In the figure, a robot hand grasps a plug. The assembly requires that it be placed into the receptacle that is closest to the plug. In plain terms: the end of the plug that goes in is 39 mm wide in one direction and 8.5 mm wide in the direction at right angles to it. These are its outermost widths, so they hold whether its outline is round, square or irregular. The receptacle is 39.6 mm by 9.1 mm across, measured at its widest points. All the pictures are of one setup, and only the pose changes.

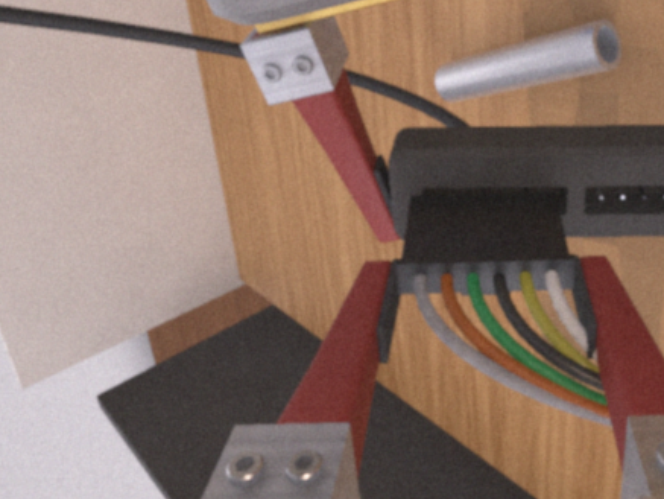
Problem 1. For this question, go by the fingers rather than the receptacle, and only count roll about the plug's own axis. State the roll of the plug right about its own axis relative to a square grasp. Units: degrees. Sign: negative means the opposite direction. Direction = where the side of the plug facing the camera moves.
0
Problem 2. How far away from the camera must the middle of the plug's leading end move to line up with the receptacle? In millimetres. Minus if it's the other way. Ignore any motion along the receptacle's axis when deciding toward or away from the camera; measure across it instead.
0.0
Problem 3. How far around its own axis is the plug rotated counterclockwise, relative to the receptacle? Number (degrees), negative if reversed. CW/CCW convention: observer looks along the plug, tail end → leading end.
1
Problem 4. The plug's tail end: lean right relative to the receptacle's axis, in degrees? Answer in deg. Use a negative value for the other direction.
1
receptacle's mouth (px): (494, 201)

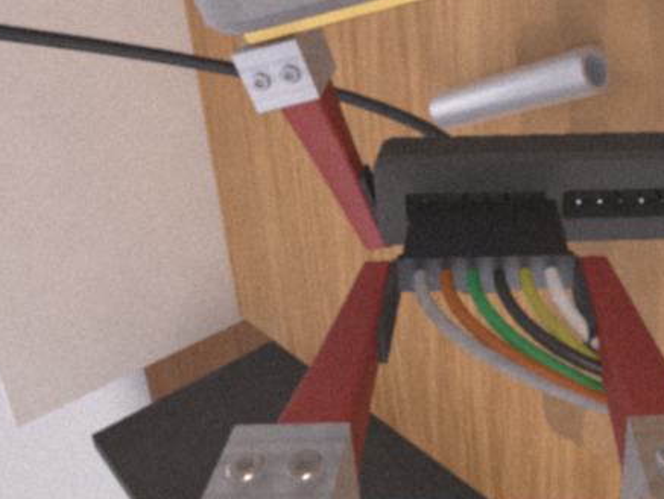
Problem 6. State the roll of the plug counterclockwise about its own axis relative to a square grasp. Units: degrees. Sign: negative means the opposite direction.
0
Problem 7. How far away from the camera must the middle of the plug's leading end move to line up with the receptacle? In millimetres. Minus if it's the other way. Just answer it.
1.1
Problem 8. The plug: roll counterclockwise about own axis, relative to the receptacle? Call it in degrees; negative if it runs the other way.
0
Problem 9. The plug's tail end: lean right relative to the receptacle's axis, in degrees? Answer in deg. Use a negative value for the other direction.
0
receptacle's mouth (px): (475, 206)

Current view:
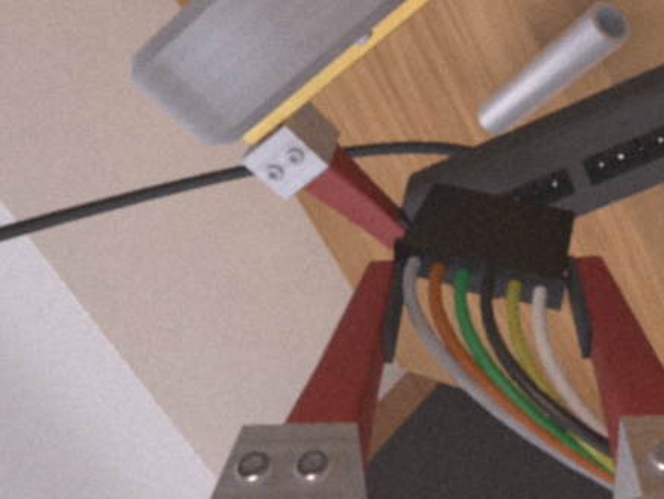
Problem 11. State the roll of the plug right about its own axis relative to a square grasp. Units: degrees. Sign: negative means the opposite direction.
6
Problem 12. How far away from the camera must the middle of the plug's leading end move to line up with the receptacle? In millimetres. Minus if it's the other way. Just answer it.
5.7
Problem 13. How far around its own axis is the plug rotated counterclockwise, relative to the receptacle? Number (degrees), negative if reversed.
-31
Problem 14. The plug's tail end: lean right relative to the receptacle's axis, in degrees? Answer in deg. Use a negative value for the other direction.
-15
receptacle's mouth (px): (507, 206)

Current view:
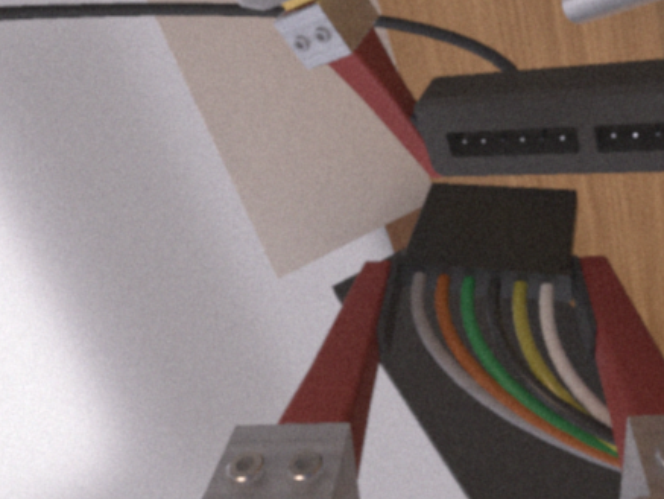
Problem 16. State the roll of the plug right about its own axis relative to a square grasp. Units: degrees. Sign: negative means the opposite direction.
-6
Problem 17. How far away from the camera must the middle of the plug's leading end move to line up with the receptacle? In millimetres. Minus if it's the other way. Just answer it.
-1.3
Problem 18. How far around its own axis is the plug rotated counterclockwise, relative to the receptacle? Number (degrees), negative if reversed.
-7
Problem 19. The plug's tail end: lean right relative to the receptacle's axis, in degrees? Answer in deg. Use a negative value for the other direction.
4
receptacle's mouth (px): (511, 142)

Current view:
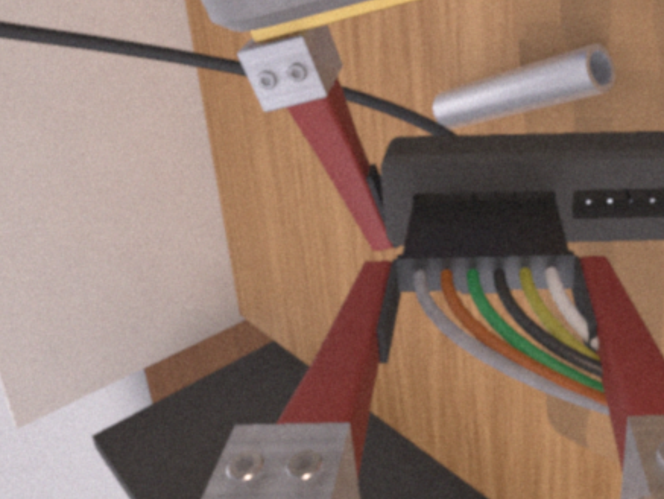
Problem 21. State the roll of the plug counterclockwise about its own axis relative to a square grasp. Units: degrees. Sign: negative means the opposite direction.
0
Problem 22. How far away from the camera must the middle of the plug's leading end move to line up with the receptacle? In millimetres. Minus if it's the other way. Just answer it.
0.0
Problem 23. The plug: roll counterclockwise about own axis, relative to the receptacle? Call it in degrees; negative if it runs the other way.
0
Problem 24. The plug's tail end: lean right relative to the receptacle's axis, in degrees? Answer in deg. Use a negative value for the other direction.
0
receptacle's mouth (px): (484, 206)

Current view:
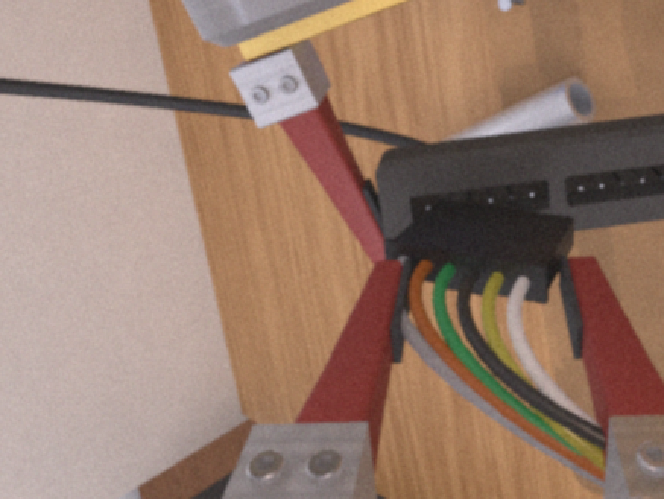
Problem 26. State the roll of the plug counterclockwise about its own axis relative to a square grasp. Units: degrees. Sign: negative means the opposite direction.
1
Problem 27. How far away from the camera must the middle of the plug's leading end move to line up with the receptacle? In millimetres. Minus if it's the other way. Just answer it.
-3.0
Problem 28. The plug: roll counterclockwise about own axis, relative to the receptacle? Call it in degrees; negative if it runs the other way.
-5
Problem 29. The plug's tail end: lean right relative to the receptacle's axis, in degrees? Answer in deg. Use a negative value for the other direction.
-26
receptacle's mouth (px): (480, 203)

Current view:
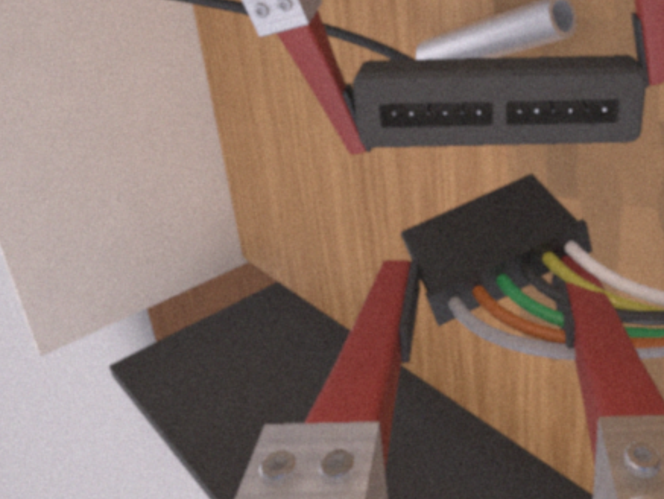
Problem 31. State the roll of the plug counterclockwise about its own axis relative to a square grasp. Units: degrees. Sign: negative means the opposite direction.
14
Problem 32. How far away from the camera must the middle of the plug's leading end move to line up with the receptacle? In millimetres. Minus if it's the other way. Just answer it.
-3.1
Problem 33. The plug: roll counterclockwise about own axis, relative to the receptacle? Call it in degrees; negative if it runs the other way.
14
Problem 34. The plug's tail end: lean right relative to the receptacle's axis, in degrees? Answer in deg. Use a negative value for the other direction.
20
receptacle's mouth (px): (436, 114)

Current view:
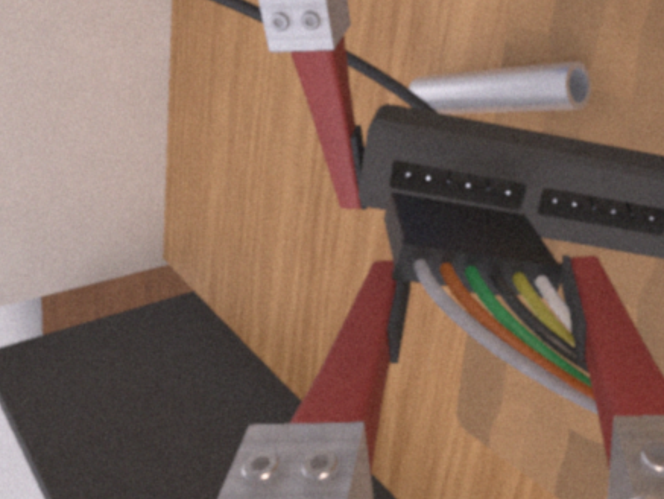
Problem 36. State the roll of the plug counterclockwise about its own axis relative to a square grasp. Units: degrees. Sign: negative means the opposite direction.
-18
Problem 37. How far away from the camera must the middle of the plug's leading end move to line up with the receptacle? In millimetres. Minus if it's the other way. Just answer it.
-2.3
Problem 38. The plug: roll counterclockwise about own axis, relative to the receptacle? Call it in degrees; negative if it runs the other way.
-6
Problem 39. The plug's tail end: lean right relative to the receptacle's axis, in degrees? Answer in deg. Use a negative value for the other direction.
14
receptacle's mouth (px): (458, 185)
